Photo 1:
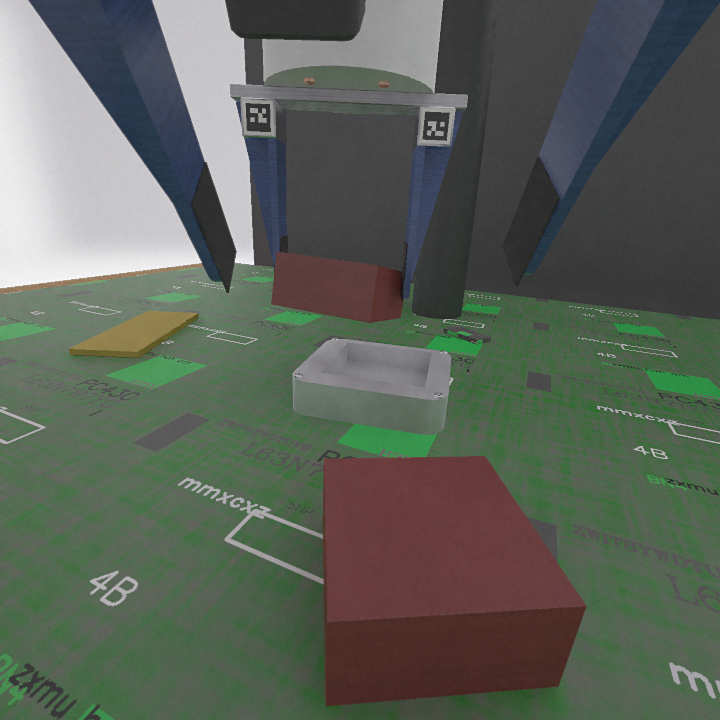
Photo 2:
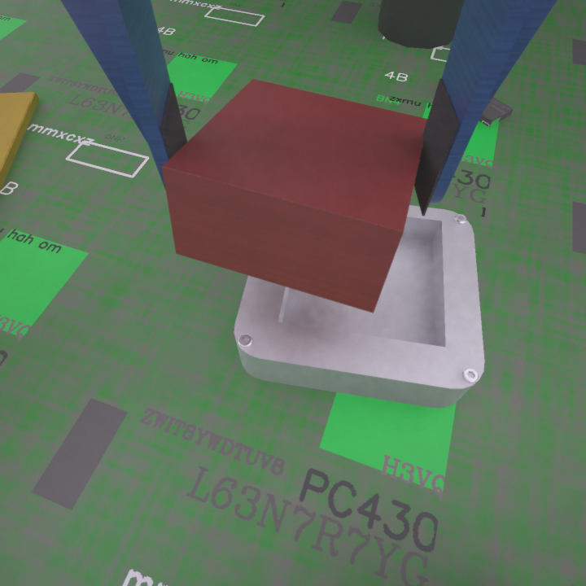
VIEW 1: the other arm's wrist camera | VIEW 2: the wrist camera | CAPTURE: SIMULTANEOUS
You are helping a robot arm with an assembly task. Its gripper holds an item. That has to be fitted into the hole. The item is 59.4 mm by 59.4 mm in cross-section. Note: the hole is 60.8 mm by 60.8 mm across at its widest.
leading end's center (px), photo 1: (340, 311)
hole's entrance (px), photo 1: (381, 361)
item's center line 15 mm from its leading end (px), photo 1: (344, 286)
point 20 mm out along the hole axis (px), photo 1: (383, 332)
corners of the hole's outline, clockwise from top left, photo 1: (347, 342), (432, 352), (424, 387), (320, 372)
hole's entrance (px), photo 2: (366, 267)
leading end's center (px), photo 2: (301, 221)
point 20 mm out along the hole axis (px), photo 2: (374, 234)
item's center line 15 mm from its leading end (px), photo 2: (307, 182)
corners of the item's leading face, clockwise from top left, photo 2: (251, 156), (402, 195), (373, 313), (175, 253)
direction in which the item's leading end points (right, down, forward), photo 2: [-0.09, 0.66, 0.74]
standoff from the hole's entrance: 32.4 mm
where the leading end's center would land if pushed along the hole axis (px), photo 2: (300, 277)
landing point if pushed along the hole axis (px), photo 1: (339, 361)
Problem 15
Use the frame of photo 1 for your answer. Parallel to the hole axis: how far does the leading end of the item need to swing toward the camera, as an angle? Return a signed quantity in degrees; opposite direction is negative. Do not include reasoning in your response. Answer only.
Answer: -9
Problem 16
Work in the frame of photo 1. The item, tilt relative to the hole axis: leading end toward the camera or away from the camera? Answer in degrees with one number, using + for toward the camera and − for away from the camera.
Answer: 9
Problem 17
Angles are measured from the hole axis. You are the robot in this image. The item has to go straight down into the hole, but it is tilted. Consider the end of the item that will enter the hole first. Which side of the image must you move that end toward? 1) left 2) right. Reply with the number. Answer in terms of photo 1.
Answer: 2
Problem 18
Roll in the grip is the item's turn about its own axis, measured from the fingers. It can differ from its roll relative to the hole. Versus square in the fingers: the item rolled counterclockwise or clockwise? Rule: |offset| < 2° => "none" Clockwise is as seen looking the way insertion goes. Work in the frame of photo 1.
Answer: clockwise
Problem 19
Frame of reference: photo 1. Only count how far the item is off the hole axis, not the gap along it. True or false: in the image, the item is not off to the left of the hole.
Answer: False
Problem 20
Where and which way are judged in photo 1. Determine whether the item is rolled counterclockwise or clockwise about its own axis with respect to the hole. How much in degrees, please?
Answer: clockwise, 9°
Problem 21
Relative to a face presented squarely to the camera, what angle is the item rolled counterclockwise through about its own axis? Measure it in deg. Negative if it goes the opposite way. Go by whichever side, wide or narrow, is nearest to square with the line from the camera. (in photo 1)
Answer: -24
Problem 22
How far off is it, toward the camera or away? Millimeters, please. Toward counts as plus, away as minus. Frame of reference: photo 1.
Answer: +3.7 mm
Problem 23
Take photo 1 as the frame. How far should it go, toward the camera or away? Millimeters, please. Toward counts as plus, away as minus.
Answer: -3.7 mm
